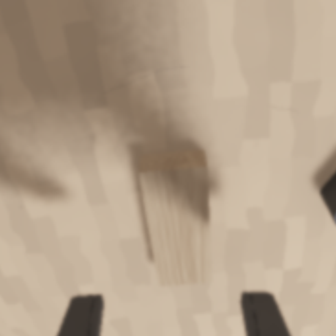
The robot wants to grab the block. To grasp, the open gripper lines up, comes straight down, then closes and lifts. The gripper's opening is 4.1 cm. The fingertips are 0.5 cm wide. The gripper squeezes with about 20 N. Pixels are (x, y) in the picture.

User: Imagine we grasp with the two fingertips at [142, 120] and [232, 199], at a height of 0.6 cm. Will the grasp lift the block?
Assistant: No
